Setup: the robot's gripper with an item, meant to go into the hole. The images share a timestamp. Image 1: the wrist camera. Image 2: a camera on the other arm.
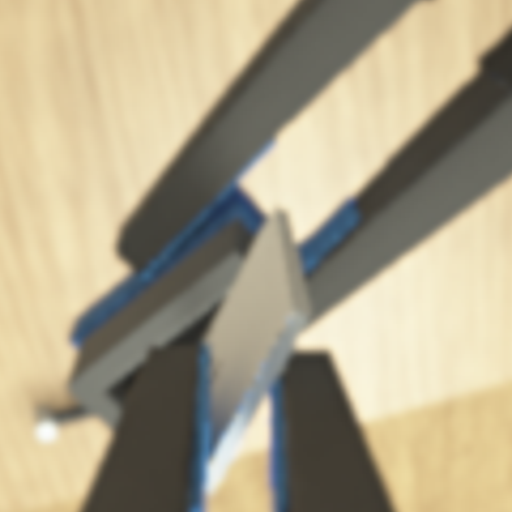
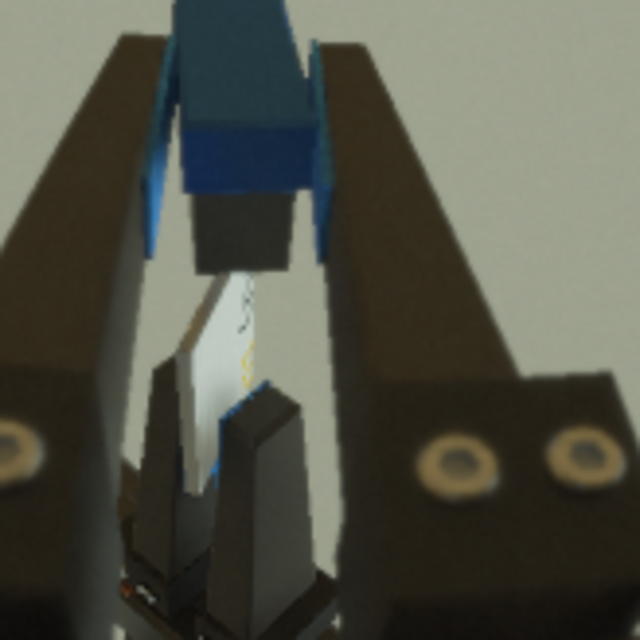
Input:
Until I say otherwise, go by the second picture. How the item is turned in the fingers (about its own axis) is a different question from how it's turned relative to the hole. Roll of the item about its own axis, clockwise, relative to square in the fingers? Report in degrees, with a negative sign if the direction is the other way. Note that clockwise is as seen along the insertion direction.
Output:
24.5
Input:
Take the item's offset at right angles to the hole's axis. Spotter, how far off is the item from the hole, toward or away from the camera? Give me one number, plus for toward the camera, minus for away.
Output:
+15.5 mm
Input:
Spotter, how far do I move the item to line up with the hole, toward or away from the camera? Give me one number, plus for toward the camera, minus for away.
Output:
-15.5 mm
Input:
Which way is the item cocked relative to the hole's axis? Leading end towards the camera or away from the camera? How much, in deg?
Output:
Away, 1.8°
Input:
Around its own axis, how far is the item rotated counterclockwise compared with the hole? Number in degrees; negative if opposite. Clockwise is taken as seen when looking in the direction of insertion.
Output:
24.2
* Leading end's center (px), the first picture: x=242, y=283
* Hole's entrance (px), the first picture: x=173, y=350
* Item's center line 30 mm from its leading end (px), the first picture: x=250, y=397
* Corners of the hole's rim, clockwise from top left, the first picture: x=104, y=391, x=233, y=291, x=247, y=306, x=119, y=405
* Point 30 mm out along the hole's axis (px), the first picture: x=156, y=471
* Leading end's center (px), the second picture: x=218, y=284
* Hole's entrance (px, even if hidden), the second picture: x=230, y=186
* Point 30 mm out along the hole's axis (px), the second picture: x=225, y=329
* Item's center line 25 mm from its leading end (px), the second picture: x=220, y=404
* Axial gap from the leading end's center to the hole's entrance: 0.0033 m
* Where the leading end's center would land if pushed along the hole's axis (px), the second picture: x=218, y=265
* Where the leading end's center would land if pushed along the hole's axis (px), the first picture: x=242, y=273
